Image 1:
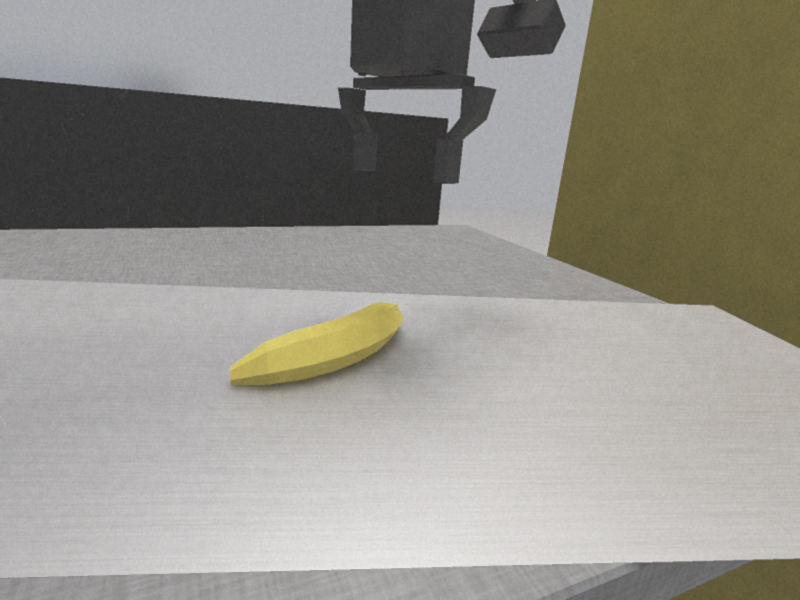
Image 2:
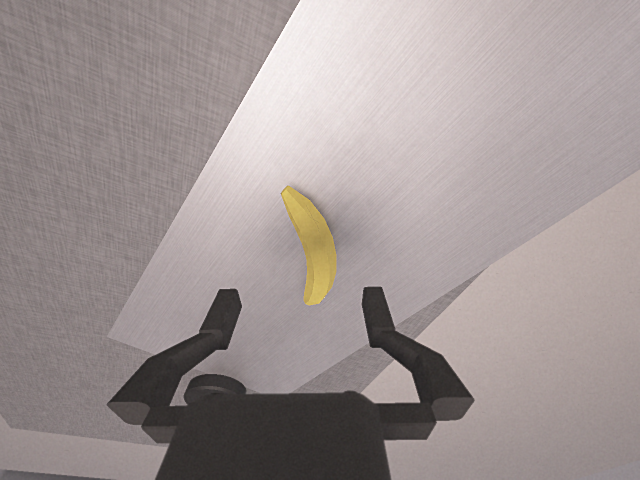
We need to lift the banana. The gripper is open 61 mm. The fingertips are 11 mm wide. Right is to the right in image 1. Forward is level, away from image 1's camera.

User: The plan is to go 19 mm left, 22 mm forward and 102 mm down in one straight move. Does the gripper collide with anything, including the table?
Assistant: Yes
